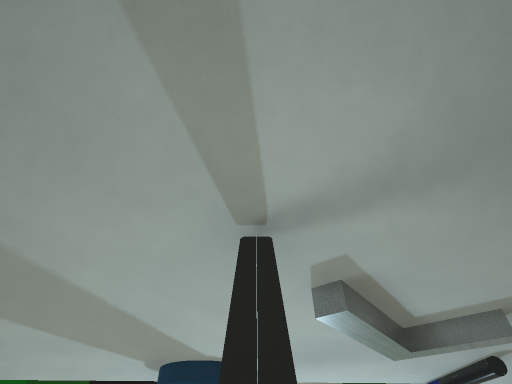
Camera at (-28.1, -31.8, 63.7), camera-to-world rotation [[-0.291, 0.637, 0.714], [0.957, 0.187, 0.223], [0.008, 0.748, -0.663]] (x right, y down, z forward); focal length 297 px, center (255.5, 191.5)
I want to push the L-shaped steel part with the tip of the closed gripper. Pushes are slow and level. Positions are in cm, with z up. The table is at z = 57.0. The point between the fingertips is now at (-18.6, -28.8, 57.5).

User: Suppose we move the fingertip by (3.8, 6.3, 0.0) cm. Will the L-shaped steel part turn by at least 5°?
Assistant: No.
